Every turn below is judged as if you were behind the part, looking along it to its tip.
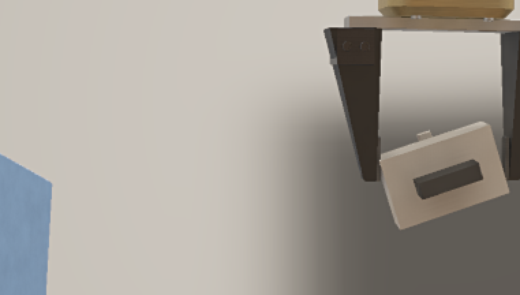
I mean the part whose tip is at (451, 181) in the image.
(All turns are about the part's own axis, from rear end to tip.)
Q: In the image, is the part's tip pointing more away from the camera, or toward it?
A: Toward

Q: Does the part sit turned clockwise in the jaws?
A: Yes
